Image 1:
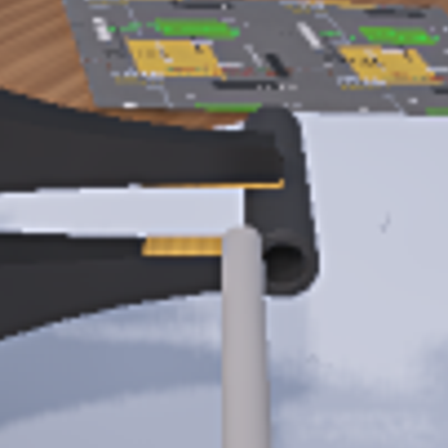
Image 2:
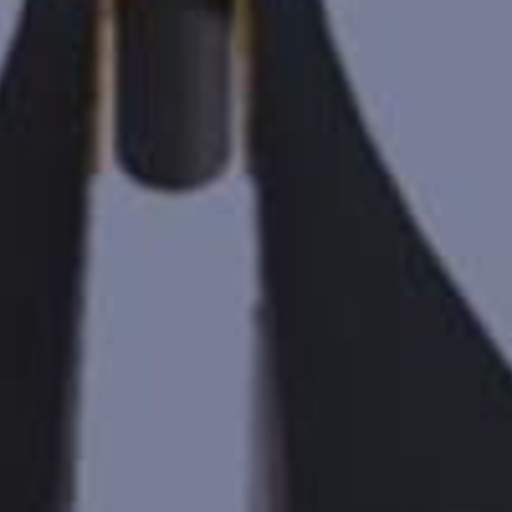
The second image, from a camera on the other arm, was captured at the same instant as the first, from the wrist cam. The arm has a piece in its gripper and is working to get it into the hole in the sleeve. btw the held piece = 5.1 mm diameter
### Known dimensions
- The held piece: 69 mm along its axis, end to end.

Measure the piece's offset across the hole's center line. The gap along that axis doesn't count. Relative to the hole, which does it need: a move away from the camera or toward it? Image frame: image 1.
away
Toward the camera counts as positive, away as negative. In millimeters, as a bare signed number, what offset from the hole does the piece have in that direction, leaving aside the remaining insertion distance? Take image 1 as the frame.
9.4
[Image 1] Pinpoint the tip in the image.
(241, 243)
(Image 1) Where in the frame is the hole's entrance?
(283, 266)
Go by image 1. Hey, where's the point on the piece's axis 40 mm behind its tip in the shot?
(246, 415)
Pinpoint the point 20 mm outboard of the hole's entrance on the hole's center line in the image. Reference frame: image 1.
(289, 339)
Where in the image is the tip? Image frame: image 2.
(280, 314)
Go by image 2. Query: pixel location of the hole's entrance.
(172, 152)
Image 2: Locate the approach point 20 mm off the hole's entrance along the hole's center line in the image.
(172, 332)
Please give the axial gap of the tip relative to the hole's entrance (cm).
1.20 cm
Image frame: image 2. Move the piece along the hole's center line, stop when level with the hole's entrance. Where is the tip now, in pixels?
(284, 202)
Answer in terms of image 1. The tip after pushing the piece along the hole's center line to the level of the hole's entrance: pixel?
(240, 204)
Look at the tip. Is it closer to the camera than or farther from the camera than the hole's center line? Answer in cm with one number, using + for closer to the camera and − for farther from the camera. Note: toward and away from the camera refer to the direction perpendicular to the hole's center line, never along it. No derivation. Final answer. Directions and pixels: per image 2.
0.52
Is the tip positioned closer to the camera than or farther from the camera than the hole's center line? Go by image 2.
closer
